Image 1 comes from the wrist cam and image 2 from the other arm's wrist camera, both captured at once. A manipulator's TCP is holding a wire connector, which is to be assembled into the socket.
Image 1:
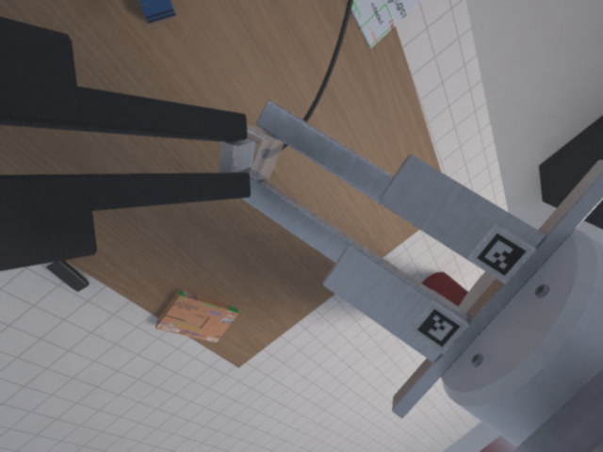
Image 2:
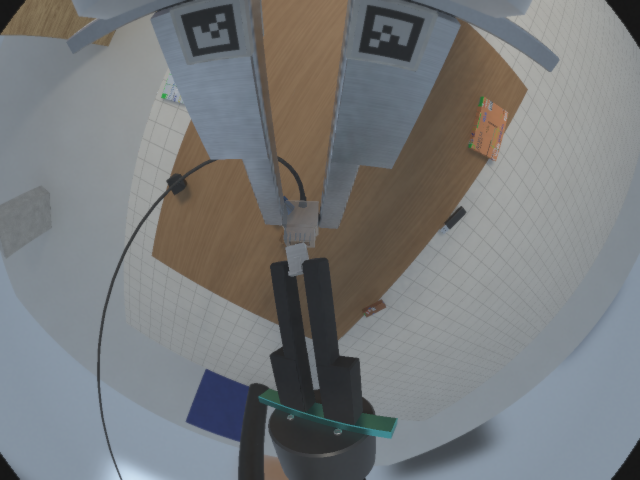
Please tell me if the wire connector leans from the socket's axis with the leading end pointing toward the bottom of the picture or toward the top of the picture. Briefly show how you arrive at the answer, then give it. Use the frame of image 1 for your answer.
Leading end at [249, 152]
10 mm back along its center line: [234, 156]
If it were straight, that would be at [238, 151]
The difference has a component of 5.4 px toward the bottom of the picture
At about 2.69 px/mm, that's 5.4 / 2.69 = 2.0 mm
Its back end leans asin(2.0 / 10) = 12° that way, so its leading end points toward the top of the picture
=> up
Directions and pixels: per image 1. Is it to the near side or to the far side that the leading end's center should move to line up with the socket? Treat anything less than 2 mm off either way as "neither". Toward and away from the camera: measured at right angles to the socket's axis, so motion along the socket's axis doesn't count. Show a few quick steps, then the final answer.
Image 1: leading end at [249, 152], socket at [244, 152]
Image 2: leading end at [295, 245], socket at [299, 243]
Let g be the gap along the axis, d the offset away from image 1's camera, and s the offset downward in image 1
s ≈ -0.3 mm
In image 1 it looks -2.0 mm out along the axis: 0.42 g + 0.91 d = -2.0
In image 2 it looks 1.3 mm out along the axis: 0.94 g + 0.3 d - 0.18 s = 1.3
Solving: g = 2.4 mm, d = -3.3 mm
=> far side
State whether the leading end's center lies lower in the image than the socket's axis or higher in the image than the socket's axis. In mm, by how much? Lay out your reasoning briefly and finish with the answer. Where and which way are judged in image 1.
Leading end at [249, 152], socket at [244, 152]
Gap along the axis ≈ 2.4 mm
Pushed straight in, it lands at [251, 152]
Its miss has a component of 0.6 px toward the top of the picture
Scale that way ≈ 2.47 px/mm
Offset = 0.6 / 2.47 = 0.2 mm
=> higher, 0.2 mm
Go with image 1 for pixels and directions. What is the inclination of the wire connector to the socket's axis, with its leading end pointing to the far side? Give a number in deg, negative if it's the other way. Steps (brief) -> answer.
Leading end at [249, 152]
10 mm back along its center line: [234, 156]
If it were straight, that would be at [238, 151]
The difference has a component of 3.8 px to the far side
At about 2.4 px/mm, that's 3.8 / 2.4 = 1.6 mm
Its back end leans asin(1.6 / 10) = 9° that way, so its leading end points to the near side
=> -9
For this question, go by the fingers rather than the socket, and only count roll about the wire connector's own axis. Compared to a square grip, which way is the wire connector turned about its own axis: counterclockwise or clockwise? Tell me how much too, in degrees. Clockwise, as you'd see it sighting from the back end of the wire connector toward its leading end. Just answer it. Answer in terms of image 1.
clockwise, 22°
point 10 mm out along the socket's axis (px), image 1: [233, 151]
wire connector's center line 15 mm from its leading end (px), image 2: [300, 272]
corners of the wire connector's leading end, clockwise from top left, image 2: [285, 247], [304, 242], [306, 244], [287, 249]
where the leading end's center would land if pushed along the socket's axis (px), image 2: [296, 241]
